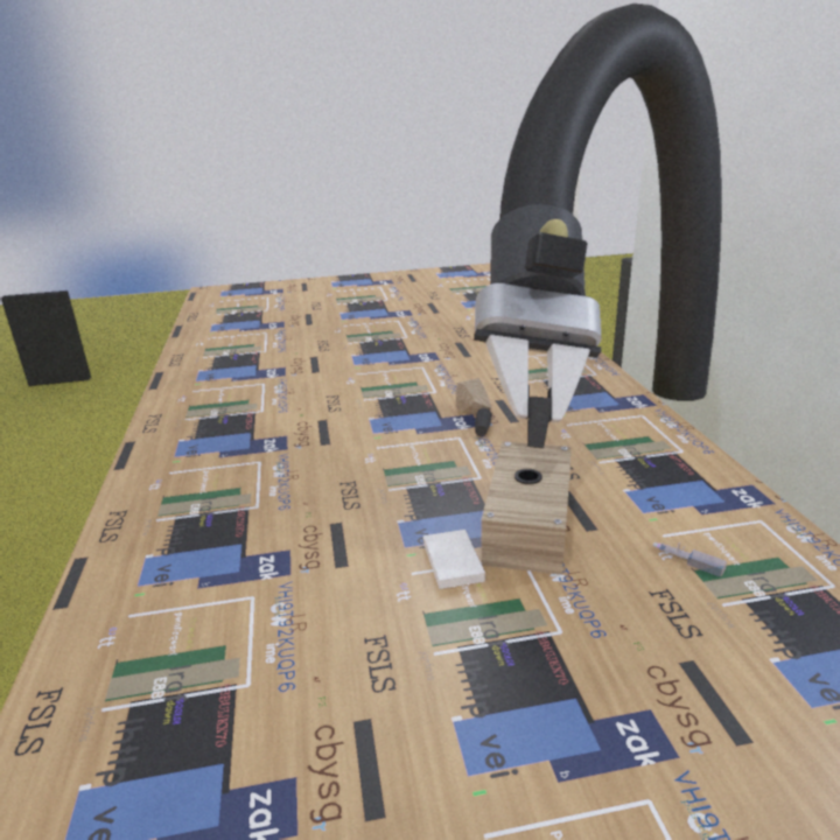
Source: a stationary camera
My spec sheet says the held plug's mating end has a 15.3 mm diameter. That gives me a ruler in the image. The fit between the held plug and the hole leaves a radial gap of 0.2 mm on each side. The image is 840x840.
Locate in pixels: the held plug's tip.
[535, 447]

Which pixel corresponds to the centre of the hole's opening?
[528, 475]

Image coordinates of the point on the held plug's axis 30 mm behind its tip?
[539, 406]

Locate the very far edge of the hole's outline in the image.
[528, 470]

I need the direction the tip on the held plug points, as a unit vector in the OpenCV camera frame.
[-0.12, 0.99, -0.07]

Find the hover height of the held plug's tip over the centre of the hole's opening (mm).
30 mm

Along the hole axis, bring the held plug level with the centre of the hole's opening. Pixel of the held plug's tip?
[533, 482]

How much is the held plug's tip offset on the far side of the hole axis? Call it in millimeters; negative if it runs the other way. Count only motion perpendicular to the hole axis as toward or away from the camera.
-10

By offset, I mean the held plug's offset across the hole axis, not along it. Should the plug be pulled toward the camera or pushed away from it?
pushed

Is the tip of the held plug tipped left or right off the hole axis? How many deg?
Left, 4 deg

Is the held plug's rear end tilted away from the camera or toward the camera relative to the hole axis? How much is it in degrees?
Away, 31 deg

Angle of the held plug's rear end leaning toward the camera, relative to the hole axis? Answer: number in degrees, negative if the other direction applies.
-31
